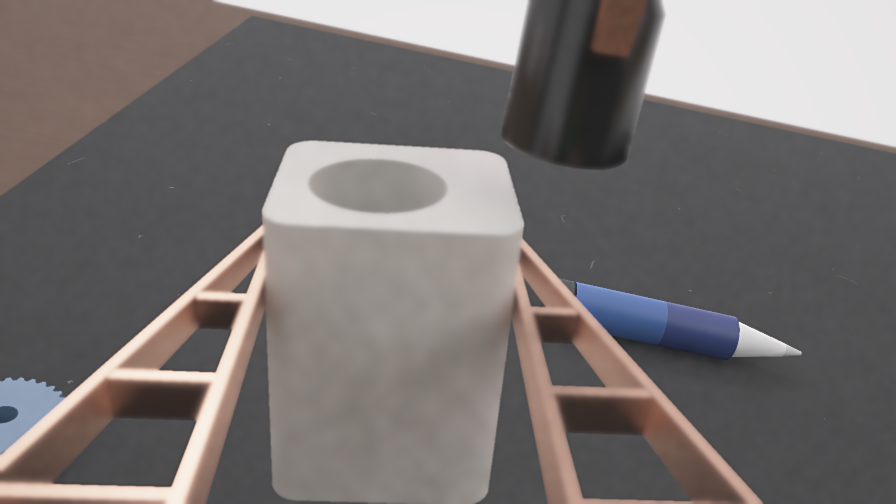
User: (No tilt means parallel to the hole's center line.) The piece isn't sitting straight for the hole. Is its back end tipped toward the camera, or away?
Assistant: Away
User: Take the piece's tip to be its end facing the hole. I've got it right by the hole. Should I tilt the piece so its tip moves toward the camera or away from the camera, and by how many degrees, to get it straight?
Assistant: Tip away from the camera, 3°
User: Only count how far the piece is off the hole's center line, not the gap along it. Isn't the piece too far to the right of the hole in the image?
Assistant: Yes
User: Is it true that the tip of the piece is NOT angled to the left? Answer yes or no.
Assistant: no
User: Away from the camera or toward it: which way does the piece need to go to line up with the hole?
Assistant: away
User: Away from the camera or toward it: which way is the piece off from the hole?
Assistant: toward
